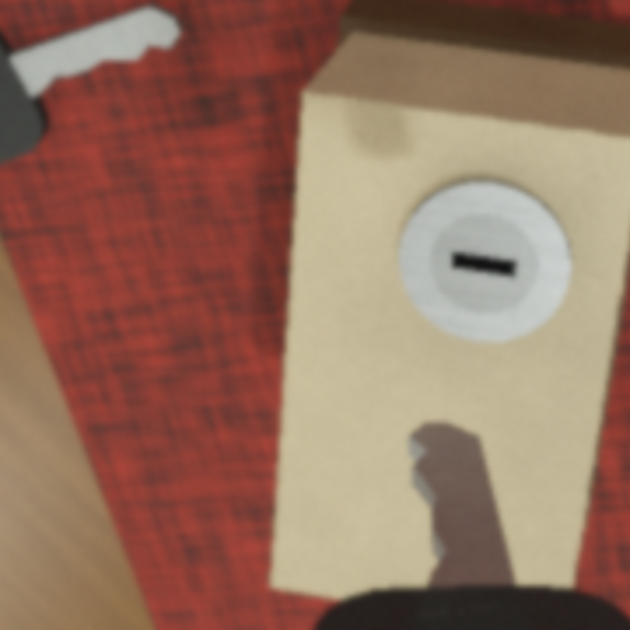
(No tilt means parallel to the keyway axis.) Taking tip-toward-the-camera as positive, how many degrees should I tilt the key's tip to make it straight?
7 degrees
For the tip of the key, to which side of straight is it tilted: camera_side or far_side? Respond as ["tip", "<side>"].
["tip", "far_side"]
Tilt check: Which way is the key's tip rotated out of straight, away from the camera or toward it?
The tip is rotated 7° away from the camera.
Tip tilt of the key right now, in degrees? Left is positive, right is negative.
+12°
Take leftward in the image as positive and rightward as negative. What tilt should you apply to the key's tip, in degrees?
-12°
